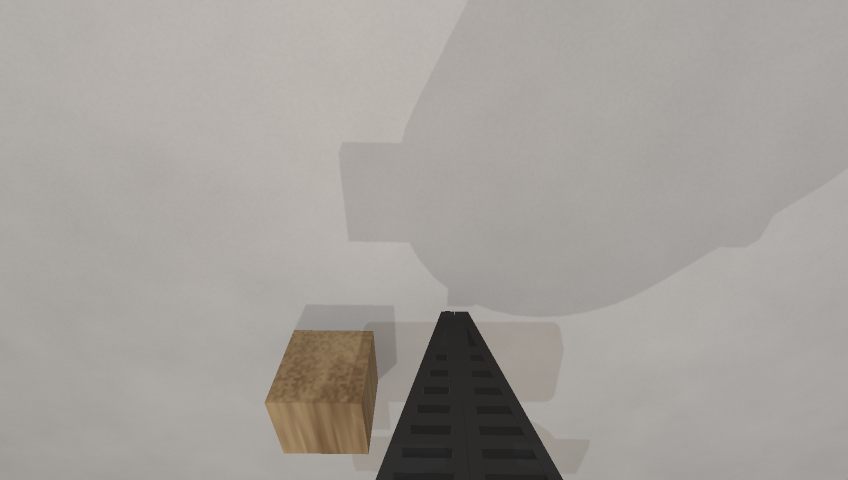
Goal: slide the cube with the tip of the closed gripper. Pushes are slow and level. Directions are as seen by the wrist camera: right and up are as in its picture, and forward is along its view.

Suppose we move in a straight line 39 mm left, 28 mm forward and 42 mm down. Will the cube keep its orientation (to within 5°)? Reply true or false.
false

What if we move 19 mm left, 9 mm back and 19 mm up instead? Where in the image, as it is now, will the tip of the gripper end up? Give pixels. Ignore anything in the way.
[391, 261]

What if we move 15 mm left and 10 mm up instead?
[407, 290]
